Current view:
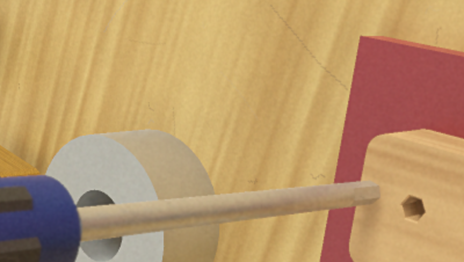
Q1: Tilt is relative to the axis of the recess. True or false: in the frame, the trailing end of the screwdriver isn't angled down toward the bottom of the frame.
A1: True
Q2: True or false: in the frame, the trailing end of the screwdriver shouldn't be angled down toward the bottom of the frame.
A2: False
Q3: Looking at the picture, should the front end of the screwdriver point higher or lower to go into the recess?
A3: higher
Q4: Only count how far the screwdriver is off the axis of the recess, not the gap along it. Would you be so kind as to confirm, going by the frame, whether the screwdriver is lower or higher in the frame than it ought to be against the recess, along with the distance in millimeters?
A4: Higher, 5.0 mm
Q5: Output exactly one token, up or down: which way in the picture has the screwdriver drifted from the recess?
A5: up
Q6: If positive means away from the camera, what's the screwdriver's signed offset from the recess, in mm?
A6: +7.3 mm
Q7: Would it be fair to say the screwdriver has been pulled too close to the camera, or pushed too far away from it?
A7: pushed
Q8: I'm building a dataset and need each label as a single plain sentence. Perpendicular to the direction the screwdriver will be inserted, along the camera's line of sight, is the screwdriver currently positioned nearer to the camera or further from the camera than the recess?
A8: It is positioned further from the camera.
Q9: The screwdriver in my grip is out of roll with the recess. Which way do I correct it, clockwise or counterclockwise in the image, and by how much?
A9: Counterclockwise, by 10°.
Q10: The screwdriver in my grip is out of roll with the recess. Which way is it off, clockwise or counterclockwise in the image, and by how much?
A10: Clockwise, by 10°.
